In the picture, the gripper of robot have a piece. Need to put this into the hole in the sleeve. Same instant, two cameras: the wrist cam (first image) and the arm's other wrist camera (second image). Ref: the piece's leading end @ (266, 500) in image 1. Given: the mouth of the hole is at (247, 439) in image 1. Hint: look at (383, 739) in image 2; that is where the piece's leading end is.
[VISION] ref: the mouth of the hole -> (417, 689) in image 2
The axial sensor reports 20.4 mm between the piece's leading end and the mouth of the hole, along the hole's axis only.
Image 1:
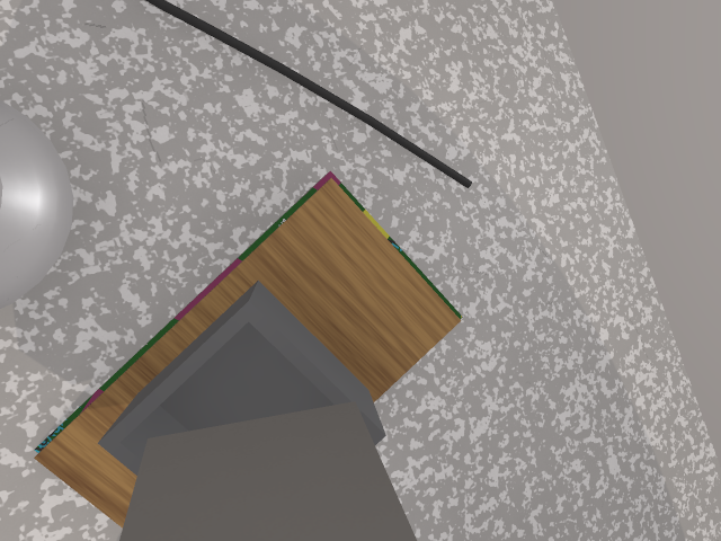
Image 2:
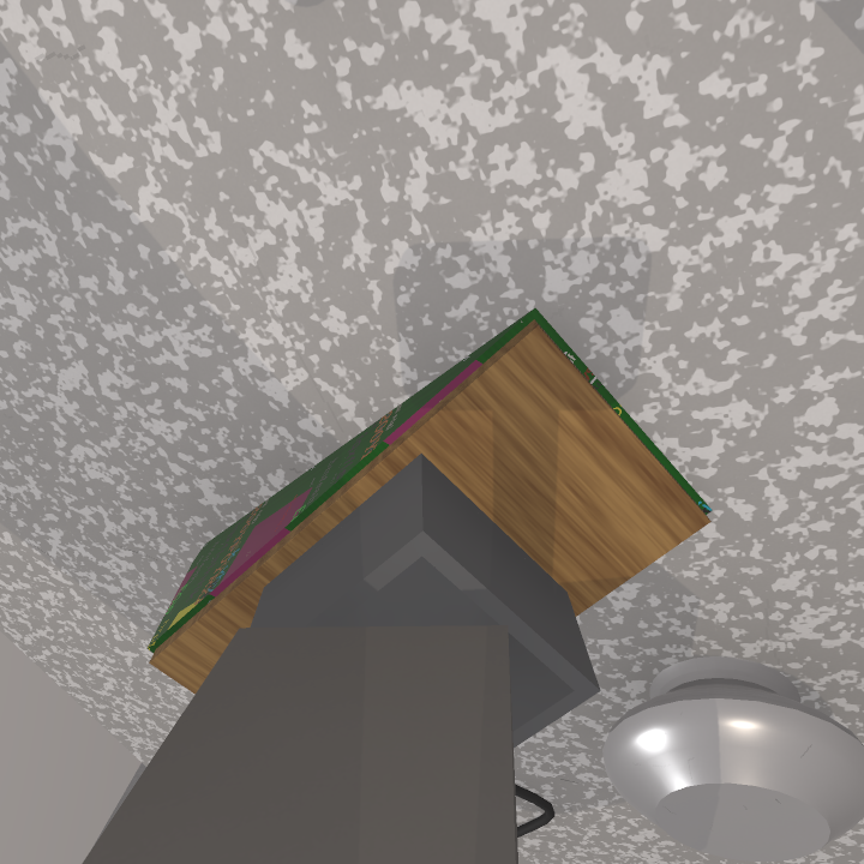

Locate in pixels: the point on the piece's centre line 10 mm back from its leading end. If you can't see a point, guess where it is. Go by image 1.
(269, 529)
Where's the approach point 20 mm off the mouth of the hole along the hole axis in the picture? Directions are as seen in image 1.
(240, 476)
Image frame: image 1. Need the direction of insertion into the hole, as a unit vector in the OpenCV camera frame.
[-0.13, -0.15, 0.98]
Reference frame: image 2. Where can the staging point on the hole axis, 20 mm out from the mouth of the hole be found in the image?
(417, 763)
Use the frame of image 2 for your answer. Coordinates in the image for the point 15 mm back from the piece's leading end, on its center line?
(369, 800)
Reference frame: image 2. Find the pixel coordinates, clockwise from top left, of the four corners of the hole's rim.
(257, 687), (422, 556), (574, 690), (413, 798)
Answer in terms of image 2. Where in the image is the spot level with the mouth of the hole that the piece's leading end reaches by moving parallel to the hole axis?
(387, 664)
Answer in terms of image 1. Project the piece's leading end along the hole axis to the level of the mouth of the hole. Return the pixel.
(270, 460)
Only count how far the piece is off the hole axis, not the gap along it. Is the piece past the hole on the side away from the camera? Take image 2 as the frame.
No
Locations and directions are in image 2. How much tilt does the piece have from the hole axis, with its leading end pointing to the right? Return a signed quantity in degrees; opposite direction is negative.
7
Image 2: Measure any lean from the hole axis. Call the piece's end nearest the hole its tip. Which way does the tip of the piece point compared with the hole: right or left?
Right
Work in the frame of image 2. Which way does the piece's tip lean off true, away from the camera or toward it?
Away
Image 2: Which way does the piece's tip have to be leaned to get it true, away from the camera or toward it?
Toward
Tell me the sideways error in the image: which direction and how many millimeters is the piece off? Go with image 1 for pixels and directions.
Right, 7.8 mm
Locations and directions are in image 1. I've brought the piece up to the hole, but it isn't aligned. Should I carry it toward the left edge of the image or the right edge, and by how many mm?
The left edge, 7.8 mm
